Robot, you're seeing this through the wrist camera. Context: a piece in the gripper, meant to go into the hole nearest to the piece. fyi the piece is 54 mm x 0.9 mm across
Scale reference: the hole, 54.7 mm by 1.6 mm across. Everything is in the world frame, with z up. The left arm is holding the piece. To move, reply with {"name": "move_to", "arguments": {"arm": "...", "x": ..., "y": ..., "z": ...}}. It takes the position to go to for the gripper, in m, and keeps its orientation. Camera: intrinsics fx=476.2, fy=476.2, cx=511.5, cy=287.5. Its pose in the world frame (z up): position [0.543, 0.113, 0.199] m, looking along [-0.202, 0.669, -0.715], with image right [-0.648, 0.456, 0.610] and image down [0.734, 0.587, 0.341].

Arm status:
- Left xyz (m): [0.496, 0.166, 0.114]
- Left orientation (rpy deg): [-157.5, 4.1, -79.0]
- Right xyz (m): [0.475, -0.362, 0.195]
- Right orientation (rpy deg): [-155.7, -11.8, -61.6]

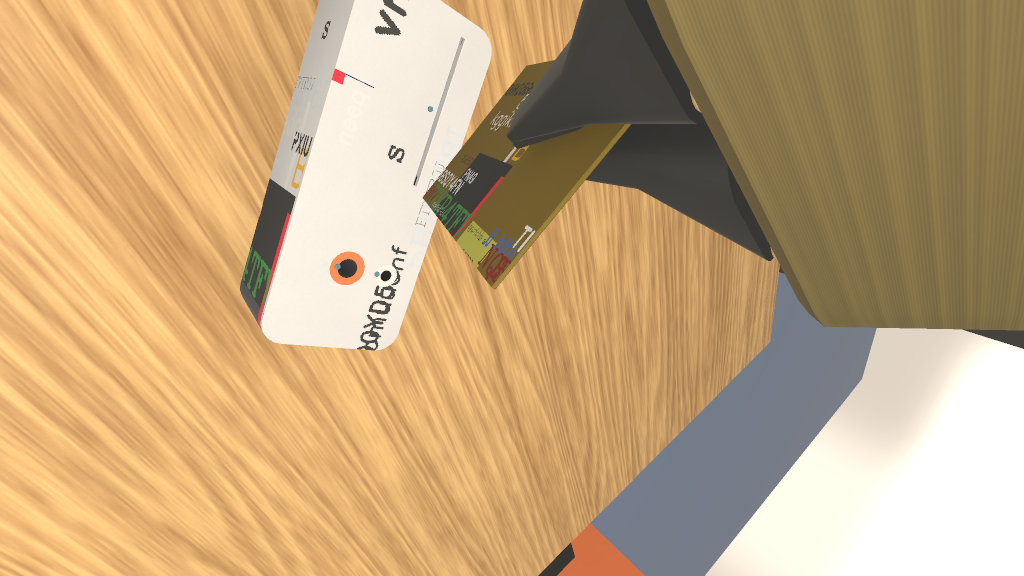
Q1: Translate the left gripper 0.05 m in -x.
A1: {"name": "move_to", "arguments": {"arm": "left", "x": 0.446, "y": 0.166, "z": 0.114}}
